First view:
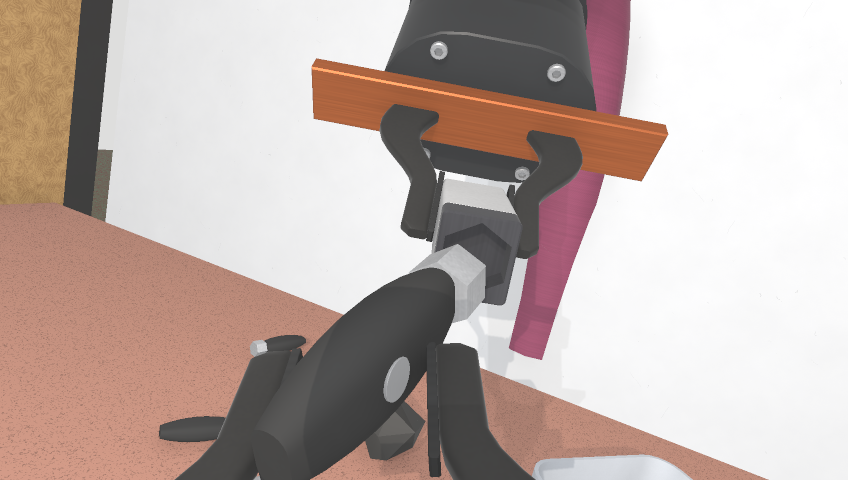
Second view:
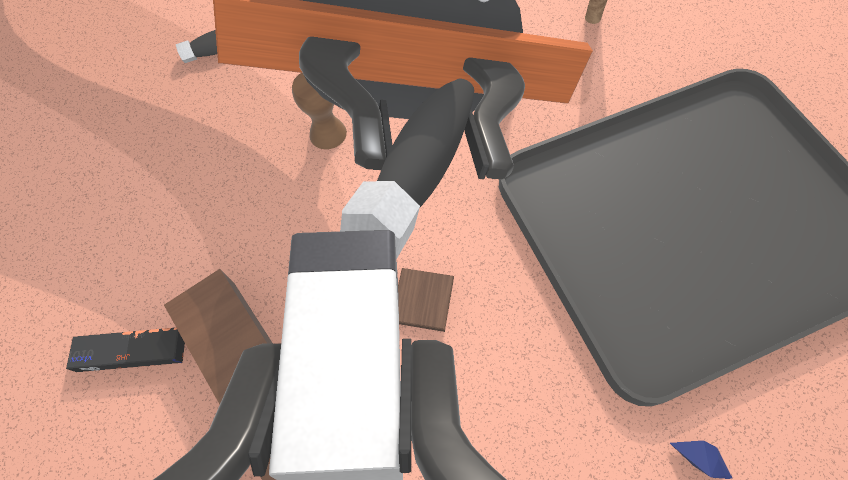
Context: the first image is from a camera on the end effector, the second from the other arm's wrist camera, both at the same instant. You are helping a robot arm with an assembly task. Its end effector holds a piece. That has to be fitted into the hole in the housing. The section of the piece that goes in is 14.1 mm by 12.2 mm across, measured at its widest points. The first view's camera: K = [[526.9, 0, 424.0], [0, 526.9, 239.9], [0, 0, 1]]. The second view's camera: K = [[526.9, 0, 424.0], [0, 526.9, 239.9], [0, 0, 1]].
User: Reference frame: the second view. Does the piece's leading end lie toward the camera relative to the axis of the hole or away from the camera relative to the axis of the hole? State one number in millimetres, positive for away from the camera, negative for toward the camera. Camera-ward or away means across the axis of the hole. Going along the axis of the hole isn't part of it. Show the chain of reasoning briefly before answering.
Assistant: The second view: tip at [368, 237], hole at [349, 258]
The first view: tip at [458, 274], hole at [474, 259]
Let g be the gap along the axis, d the offset away from the second view's camera, and s the offset to the right in the second view
s ≈ 3.4 mm
In the second view it looks 4.0 mm out along the axis: 0.87 g - 0.49 d + 0.01 s = 4.0
In the first view it looks 2.4 mm out along the axis: 0.33 g + 0.92 d - 0.23 s = 2.4
Solving: g = 5.4 mm, d = 1.5 mm
Final answer: +1.5
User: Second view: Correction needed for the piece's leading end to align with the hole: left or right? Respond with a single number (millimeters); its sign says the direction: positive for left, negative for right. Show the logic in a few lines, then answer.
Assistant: Tip at [368, 237], hole at [349, 258]
Gap along the axis ≈ 5.4 mm
Pushed straight in, it lands at [368, 263]
Its miss has a component of 19.2 px right
Scale that way ≈ 5.59 px/mm
Offset = 19.2 / 5.59 = 3.4 mm
Final answer: +3.4
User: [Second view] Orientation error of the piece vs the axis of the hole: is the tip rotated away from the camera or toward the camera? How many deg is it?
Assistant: 9° toward
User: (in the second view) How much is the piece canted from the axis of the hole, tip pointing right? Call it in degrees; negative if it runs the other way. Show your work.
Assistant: Tip at [368, 237]
50 mm back along its center line: [456, 102]
If it were straight, that would be at [369, 58]
The difference has a component of 89.2 px right
At about 4.11 px/mm, that's 89.2 / 4.11 = 21.7 mm
Its tail end leans asin(21.7 / 50) = 26° that way, so its tip points left
Final answer: -26
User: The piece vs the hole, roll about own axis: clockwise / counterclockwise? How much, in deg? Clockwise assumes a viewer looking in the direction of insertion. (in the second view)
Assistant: 9° counterclockwise
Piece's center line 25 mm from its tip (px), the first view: [394, 338]
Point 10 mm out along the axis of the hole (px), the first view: [477, 276]
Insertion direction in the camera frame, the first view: [0.04, -0.29, 0.96]
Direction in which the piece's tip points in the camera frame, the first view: [0.47, -0.37, 0.80]
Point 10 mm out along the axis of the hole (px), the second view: [350, 212]
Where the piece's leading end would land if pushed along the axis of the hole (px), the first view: [457, 265]
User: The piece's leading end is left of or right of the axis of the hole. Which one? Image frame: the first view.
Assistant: Left
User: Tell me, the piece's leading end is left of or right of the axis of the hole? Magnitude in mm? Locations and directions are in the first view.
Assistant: 3.7 mm left
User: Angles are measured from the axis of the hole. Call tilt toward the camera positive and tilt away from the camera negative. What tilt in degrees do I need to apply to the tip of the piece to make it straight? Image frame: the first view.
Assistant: -4°
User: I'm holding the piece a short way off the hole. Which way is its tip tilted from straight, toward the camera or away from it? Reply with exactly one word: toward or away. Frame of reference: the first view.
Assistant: toward
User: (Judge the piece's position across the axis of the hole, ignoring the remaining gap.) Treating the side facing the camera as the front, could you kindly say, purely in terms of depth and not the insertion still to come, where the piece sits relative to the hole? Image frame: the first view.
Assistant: Behind it
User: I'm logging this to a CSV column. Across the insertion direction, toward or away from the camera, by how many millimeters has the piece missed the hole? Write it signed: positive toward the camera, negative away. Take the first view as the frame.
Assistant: -0.8
